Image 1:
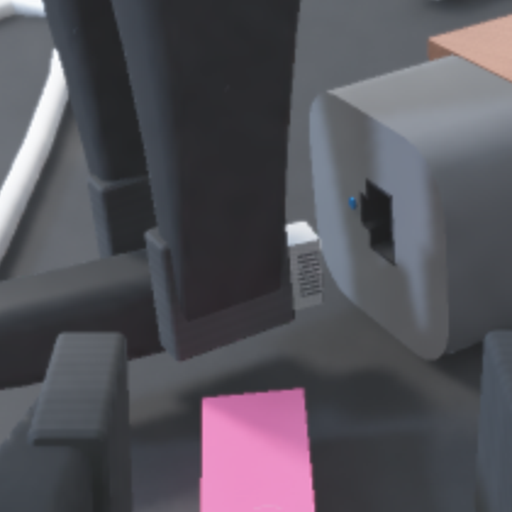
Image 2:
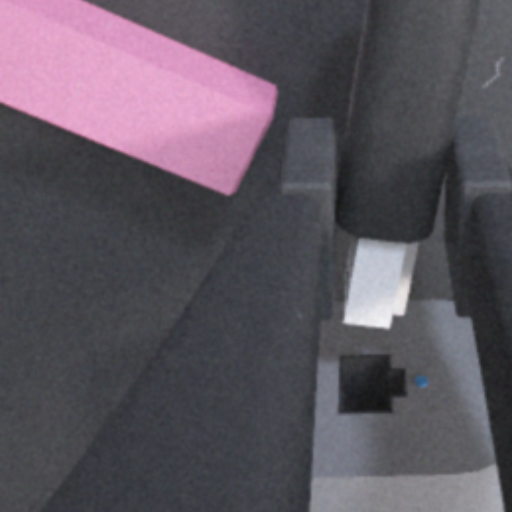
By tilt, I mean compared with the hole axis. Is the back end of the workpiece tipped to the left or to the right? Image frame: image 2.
right

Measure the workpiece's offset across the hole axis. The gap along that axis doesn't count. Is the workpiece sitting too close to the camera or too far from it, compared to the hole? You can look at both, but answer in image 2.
Too far

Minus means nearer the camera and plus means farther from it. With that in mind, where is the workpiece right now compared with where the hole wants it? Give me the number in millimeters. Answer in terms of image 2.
+3.1 mm
